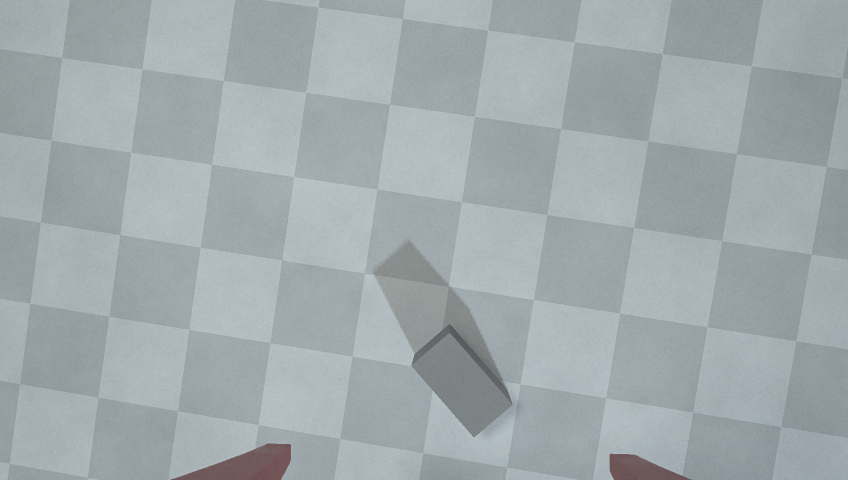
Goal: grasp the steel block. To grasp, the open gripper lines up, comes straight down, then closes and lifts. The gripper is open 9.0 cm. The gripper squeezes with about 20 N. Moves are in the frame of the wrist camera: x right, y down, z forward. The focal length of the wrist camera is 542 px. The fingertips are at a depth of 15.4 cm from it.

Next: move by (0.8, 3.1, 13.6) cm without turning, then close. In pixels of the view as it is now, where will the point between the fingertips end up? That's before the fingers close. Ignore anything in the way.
(452, 413)

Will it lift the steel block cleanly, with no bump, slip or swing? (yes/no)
no

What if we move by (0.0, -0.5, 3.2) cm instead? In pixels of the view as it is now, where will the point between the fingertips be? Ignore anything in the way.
(443, 403)

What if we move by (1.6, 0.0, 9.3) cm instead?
(475, 374)
